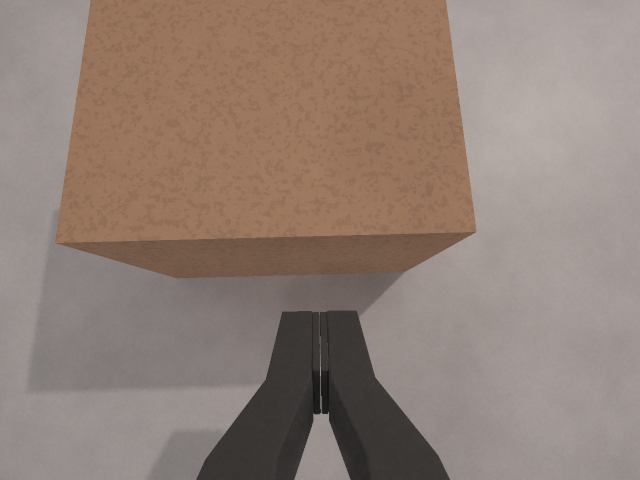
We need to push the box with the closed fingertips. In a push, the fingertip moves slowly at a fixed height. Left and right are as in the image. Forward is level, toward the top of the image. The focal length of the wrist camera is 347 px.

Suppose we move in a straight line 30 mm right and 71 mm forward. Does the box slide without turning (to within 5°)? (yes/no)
no

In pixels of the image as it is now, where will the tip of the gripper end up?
(403, 129)
